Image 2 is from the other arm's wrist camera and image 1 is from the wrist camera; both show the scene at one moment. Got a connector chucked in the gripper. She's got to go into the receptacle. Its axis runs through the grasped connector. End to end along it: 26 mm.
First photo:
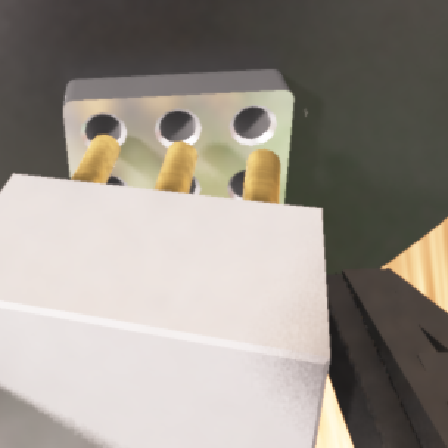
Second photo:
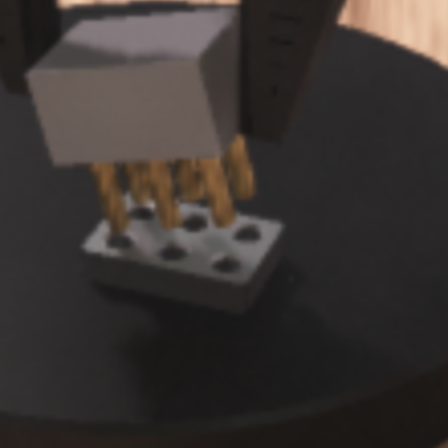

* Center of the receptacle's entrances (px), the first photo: [178, 160]
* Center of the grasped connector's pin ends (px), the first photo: [182, 187]
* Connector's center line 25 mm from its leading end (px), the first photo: [123, 403]
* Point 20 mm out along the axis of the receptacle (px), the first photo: [201, 300]
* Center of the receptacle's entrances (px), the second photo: [183, 236]
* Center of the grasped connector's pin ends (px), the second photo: [182, 210]
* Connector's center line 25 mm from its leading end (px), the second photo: [136, 44]
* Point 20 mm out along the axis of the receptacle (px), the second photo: [182, 110]
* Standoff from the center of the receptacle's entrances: 4.5 mm
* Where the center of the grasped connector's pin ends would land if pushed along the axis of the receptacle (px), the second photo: [182, 237]
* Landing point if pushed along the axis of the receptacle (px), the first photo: [178, 162]
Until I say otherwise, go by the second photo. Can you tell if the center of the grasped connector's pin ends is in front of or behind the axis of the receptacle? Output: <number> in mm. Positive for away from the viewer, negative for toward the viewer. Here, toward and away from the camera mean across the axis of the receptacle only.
-0.3
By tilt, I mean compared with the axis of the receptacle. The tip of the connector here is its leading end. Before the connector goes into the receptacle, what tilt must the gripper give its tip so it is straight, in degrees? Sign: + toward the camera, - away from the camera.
-6°
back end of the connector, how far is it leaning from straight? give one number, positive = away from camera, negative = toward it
+6°
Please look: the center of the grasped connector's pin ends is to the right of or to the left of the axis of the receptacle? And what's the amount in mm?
Left, 0.1 mm
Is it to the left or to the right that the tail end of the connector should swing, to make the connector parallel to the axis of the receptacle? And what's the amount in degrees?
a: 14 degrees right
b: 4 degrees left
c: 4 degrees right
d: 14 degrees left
a
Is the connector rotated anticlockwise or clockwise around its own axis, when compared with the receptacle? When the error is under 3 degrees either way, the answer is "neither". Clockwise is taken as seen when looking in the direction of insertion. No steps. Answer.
neither
